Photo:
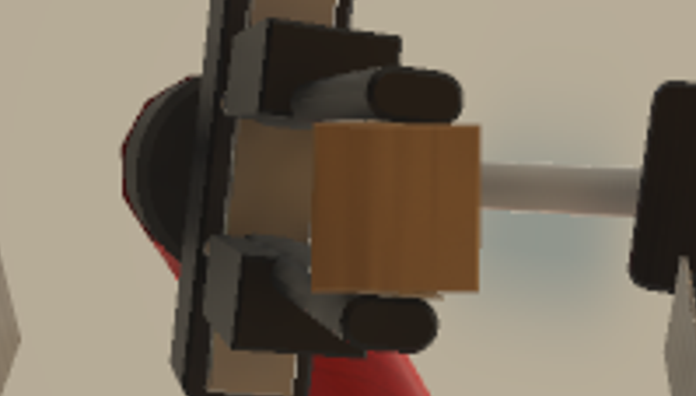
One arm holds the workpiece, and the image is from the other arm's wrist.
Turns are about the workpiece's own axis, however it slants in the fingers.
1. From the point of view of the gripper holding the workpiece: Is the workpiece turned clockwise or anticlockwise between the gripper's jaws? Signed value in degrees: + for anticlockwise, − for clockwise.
-6

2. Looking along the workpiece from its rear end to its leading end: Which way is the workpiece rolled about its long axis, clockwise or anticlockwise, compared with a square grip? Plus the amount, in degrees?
Clockwise, 6°

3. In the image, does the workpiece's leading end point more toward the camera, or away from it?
Toward
